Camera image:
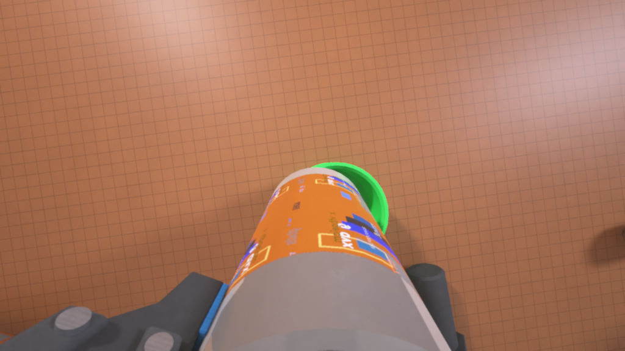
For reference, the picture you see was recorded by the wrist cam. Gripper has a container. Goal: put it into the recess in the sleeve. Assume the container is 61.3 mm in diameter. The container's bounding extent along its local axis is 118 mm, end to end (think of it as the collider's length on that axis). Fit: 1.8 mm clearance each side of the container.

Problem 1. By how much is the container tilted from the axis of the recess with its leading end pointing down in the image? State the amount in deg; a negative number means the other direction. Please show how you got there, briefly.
Leading end at (316, 211)
50 mm back along its center line: (318, 255)
If it were straight, that would be at (319, 228)
The difference has a component of 28.6 px down in the image
At about 2.19 px/mm, that's 28.6 / 2.19 = 13.1 mm
Its back end leans asin(13.1 / 50) = 15° that way, so its leading end points up in the image
Answer: -15

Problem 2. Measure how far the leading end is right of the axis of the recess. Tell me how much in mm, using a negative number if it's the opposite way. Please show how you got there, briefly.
Leading end at (316, 211), recess at (336, 214)
Gap along the axis ≈ 8.9 mm
Pushed straight in, it lands at (315, 209)
Its miss has a component of 20.8 px left
Scale that way ≈ 1.43 px/mm
Offset = 20.8 / 1.43 = 14.5 mm
Answer: -14.5

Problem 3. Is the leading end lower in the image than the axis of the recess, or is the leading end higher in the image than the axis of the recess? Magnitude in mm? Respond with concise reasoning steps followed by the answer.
Leading end at (316, 211), recess at (336, 214)
Gap along the axis ≈ 8.9 mm
Pushed straight in, it lands at (315, 209)
Its miss has a component of 4.8 px up in the image
Scale that way ≈ 1.43 px/mm
Offset = 4.8 / 1.43 = 3.4 mm
Answer: 3.4 mm higher

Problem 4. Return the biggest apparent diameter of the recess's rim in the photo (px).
92

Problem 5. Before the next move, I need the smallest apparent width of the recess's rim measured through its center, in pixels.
91

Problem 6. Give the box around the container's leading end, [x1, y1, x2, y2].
[273, 170, 359, 249]

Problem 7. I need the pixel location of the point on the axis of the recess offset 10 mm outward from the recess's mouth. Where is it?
(338, 217)

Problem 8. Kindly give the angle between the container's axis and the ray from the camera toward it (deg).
24

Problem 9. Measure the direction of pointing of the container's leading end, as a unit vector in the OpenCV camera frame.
[-0.01, -0.27, 0.96]

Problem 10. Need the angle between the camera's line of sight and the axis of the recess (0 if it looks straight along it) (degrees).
11
